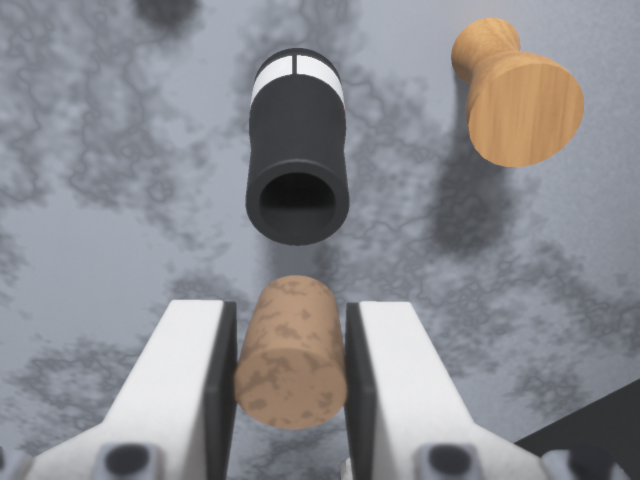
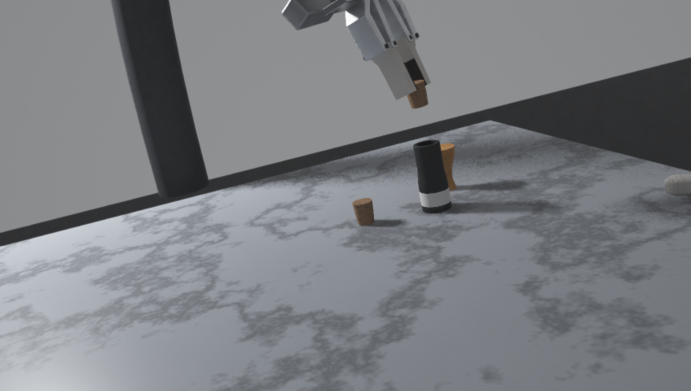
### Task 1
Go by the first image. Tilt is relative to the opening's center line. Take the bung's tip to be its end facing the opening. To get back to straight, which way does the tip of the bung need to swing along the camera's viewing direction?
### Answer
Toward the camera
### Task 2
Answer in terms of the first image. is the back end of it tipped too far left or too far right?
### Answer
left
